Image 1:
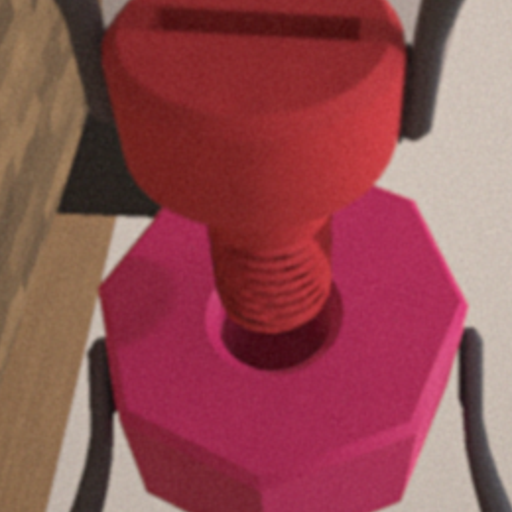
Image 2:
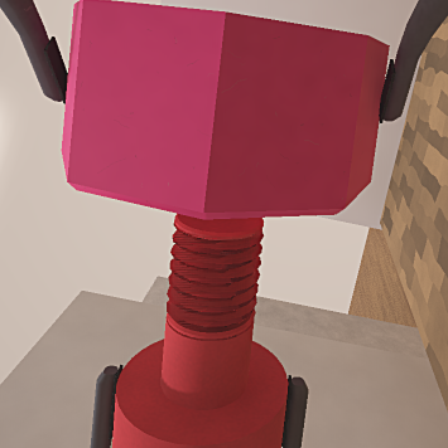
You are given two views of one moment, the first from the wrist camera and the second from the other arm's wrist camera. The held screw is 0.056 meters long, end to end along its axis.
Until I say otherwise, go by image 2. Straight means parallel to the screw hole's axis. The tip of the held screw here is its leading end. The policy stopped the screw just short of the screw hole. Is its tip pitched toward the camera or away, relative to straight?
Its tip is pitched toward the camera.
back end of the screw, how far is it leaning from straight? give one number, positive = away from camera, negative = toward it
+3°
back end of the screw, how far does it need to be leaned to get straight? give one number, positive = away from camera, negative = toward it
-3°
